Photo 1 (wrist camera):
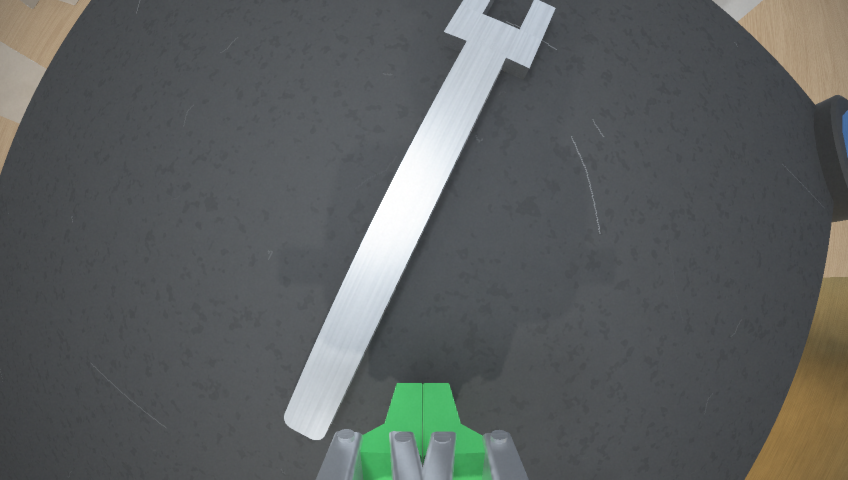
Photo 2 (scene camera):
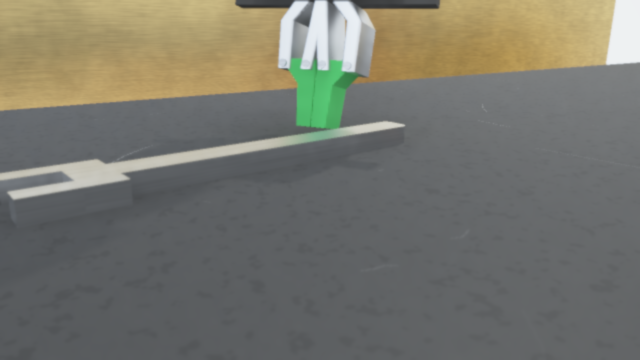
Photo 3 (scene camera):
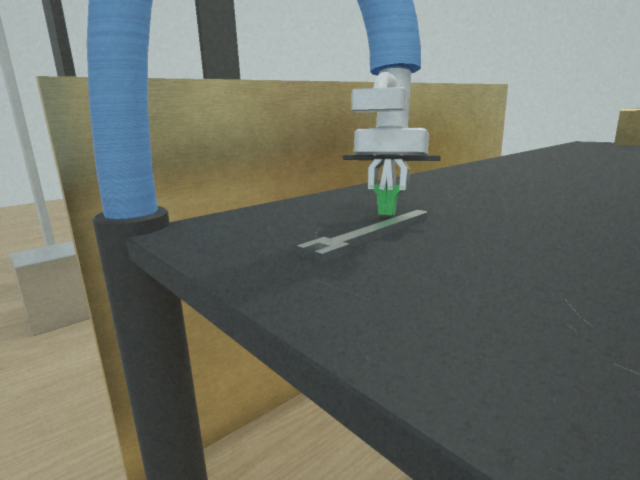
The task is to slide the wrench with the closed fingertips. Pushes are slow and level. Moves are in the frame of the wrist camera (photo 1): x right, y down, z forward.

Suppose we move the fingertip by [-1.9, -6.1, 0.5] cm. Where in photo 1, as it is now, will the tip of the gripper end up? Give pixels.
[369, 238]

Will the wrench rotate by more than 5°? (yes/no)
yes

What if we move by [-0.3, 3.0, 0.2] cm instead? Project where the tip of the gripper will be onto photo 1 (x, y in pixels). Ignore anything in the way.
[415, 470]
